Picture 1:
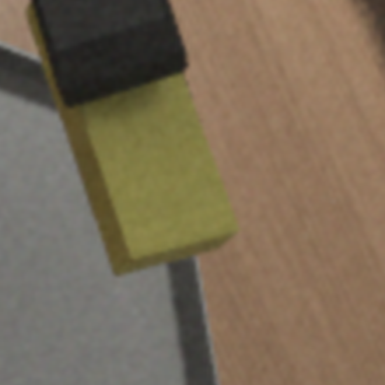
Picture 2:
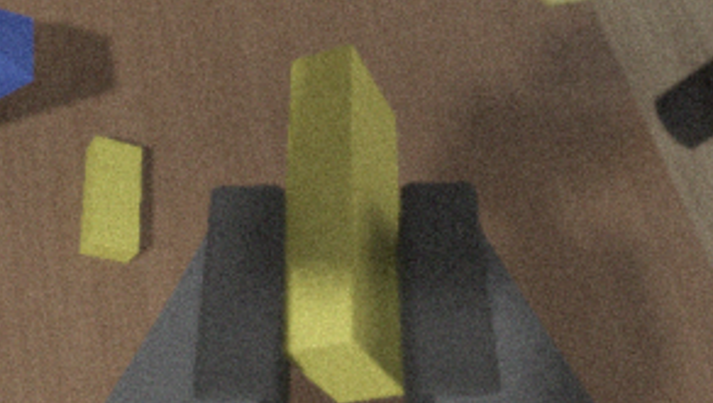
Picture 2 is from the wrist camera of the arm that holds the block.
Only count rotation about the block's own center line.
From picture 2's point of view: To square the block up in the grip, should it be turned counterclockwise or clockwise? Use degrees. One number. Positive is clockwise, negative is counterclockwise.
+22.7
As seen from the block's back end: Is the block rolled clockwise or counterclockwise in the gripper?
Counterclockwise
